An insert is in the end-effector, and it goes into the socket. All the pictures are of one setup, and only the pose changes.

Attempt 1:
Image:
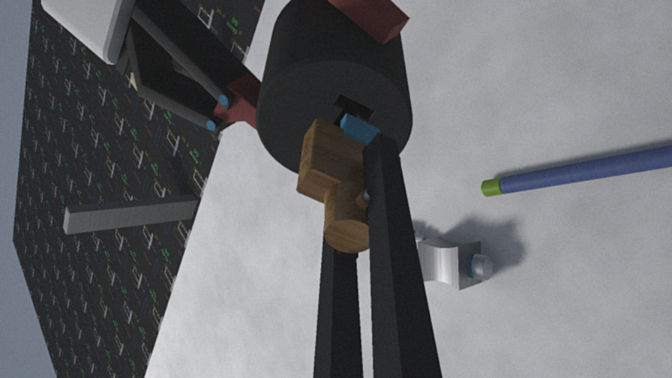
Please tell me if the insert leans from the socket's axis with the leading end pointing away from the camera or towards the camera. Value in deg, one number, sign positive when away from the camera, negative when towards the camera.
2.0
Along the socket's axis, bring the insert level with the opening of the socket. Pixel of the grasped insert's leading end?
[353, 119]
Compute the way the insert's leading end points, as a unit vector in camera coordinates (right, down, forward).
[0.04, -0.67, 0.74]

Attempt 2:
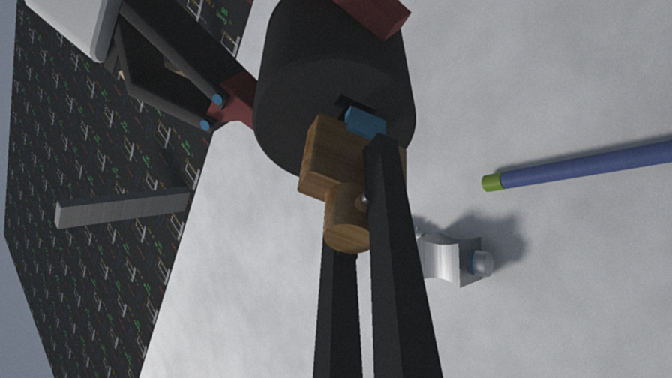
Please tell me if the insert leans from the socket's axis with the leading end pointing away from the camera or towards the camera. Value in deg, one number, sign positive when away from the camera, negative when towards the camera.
-2.4
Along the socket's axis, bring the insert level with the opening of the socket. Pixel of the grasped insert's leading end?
[359, 121]
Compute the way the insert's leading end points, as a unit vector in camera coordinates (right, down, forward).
[0.09, -0.74, 0.66]
